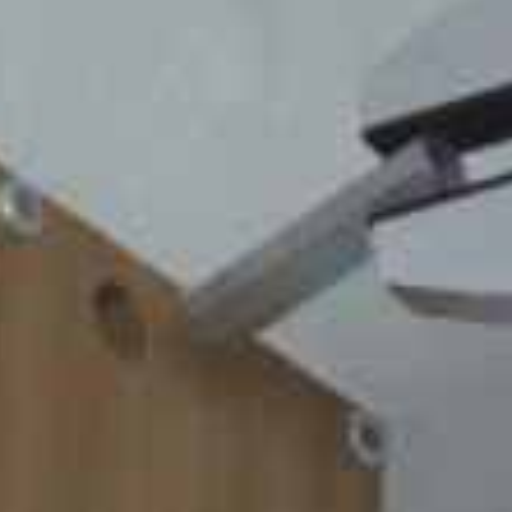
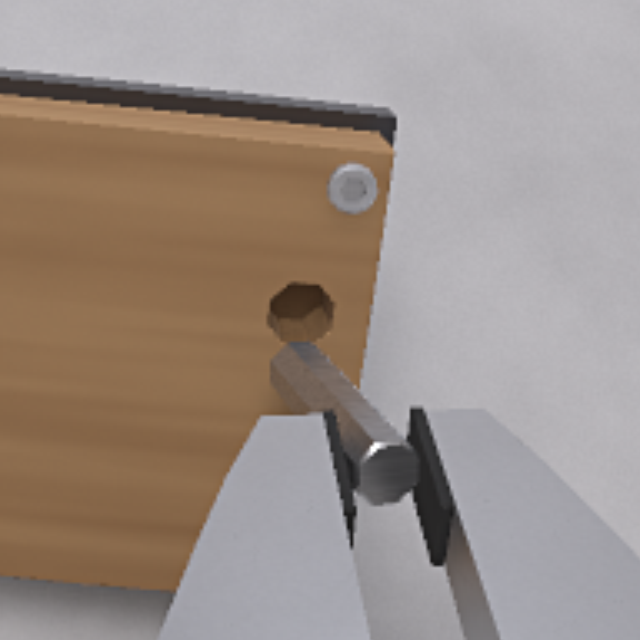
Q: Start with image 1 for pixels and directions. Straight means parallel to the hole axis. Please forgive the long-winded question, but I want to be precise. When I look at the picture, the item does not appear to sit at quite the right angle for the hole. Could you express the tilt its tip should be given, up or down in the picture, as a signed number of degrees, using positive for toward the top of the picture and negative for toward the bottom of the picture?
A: +10°

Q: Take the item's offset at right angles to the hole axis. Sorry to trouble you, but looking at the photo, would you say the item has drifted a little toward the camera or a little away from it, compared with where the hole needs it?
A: away

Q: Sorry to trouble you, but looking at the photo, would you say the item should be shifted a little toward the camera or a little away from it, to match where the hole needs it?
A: toward

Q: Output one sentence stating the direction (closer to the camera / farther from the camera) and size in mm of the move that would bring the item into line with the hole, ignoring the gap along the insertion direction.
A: Move it 3.6 mm closer to the camera.

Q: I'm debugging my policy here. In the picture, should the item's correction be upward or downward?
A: Upward

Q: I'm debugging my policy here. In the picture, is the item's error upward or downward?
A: Downward

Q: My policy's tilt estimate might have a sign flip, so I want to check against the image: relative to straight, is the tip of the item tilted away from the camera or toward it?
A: The tip is tilted toward the camera.

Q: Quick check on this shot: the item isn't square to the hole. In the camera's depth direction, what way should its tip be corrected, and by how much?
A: Away from the camera, 5°

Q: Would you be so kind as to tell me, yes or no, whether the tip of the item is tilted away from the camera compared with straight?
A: No
